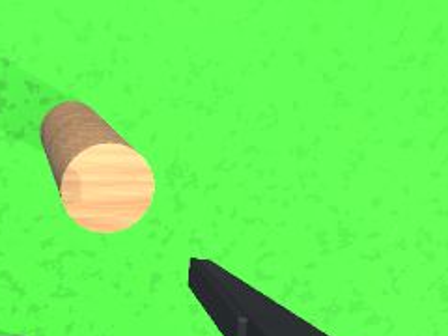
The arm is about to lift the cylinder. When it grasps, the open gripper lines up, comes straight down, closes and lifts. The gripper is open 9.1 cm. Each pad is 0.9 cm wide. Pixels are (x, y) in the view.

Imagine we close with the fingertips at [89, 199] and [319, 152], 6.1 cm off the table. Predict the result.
A finger hits the cylinder on the way in.
